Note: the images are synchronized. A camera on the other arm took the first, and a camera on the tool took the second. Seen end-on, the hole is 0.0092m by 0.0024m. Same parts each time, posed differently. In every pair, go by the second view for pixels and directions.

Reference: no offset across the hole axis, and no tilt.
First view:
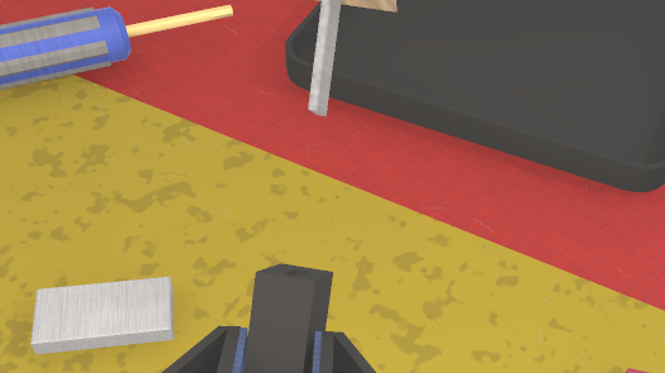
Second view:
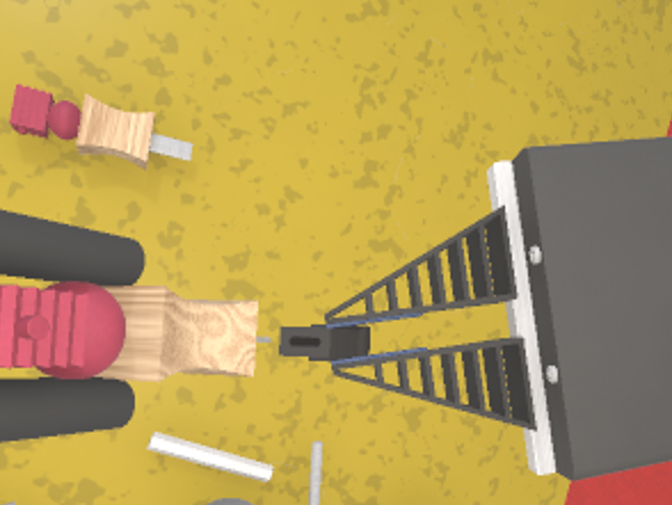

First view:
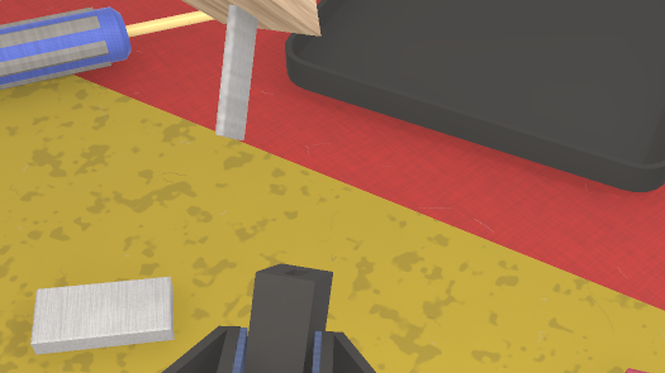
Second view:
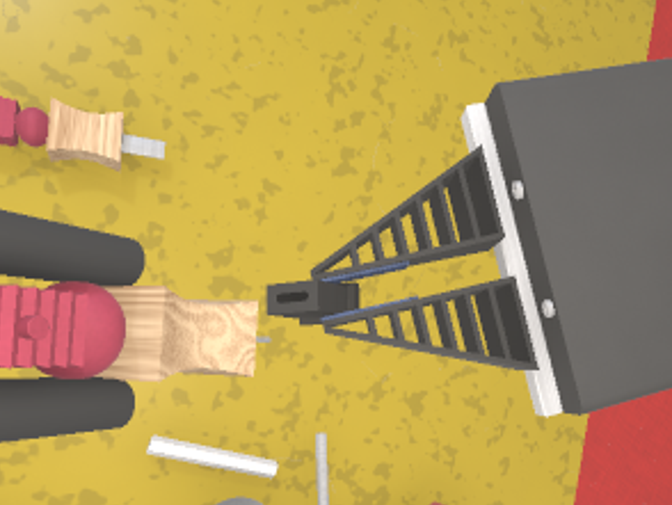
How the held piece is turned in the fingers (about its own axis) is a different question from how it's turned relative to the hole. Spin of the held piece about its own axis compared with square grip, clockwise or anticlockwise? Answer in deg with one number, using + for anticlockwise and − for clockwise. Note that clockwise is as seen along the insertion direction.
0
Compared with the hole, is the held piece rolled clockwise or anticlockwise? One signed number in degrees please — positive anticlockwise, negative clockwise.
-6
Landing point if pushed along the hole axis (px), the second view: (294, 341)
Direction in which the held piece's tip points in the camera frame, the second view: [0.25, 0.06, 0.97]
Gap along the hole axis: 16.7 mm

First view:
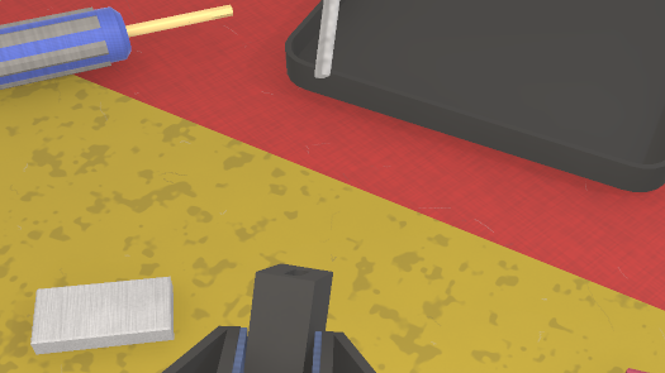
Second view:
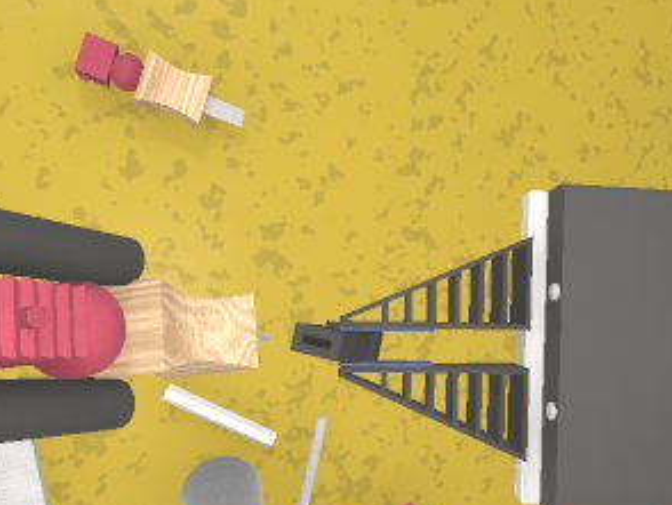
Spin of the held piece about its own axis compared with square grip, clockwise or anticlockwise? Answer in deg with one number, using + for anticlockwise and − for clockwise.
8
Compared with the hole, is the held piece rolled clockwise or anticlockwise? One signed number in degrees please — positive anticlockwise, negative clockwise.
18
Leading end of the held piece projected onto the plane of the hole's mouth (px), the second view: (316, 342)
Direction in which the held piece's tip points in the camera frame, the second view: [0.25, 0.06, 0.97]
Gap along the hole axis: 26.5 mm
